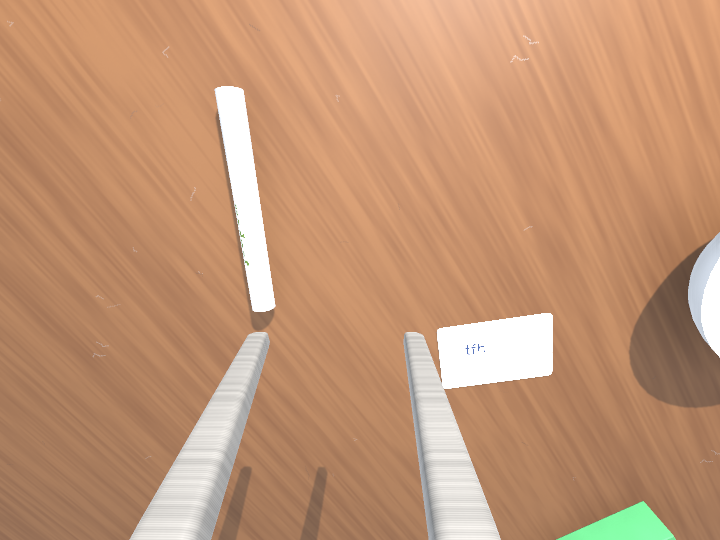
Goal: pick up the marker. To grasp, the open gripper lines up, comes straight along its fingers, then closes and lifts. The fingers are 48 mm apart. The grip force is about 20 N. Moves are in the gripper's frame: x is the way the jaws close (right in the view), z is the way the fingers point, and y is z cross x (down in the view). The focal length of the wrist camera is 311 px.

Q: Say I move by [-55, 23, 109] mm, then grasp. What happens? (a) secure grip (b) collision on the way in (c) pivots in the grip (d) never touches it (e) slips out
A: a

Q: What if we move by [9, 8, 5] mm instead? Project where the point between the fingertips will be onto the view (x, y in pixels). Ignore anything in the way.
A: [361, 341]

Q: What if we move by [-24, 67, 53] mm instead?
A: [310, 345]

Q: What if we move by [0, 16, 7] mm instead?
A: [338, 351]

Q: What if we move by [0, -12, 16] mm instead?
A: [337, 282]

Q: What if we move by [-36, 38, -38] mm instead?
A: [225, 506]

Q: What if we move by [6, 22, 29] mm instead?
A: [355, 323]

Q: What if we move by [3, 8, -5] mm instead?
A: [344, 364]
